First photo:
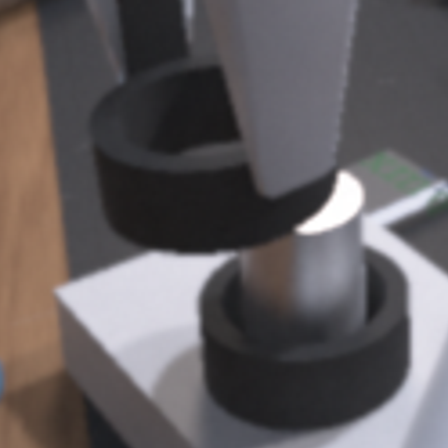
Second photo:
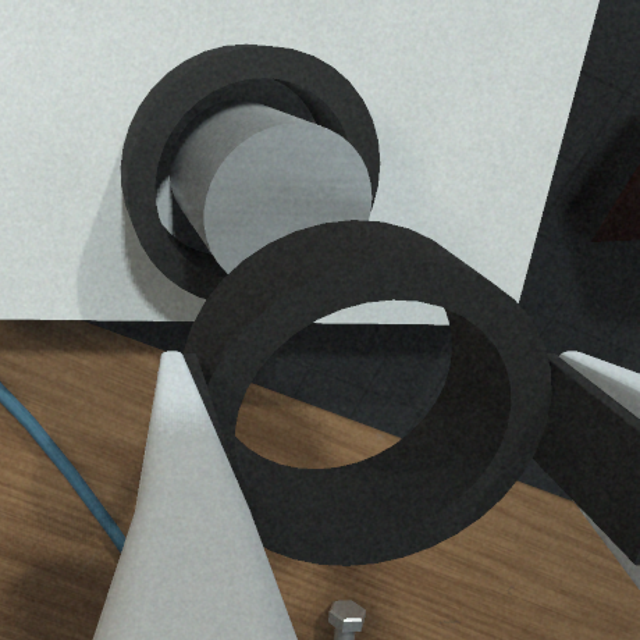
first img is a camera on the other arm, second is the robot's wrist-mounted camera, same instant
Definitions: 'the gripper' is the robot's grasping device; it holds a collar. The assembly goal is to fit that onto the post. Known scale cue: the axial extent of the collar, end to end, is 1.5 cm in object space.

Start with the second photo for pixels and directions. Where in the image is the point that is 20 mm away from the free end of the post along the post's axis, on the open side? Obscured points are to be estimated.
(335, 249)

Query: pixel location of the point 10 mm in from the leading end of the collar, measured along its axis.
(355, 405)

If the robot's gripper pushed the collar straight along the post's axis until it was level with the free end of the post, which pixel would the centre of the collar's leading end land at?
(308, 339)

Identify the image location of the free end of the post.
(287, 211)

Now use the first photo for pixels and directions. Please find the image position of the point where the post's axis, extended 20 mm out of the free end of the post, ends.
(295, 97)

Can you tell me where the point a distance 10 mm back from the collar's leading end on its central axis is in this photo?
(215, 137)

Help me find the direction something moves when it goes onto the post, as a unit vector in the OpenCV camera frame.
[0.00, 0.92, 0.39]

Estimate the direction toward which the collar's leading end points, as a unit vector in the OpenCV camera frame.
[0.05, 0.91, 0.40]

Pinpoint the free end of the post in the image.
(299, 197)

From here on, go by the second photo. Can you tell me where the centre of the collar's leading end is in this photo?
(331, 369)

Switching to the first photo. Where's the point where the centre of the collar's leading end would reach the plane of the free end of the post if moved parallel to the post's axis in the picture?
(225, 245)

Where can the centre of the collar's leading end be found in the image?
(222, 189)

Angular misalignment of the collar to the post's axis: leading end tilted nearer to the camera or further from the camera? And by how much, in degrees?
0 deg

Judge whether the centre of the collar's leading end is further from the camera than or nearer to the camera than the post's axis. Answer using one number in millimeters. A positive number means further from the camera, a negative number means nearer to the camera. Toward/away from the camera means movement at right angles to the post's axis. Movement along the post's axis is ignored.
-13.2

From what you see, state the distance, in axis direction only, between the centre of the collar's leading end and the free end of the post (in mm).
10.7 mm

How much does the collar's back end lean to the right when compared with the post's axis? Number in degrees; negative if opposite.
-3

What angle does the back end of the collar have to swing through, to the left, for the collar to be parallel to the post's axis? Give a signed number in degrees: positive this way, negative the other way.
-3

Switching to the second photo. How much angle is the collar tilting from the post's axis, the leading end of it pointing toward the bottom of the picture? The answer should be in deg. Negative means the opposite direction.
-3

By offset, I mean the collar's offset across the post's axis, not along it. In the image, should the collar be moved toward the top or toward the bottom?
Top

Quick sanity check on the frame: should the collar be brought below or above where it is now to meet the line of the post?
Above
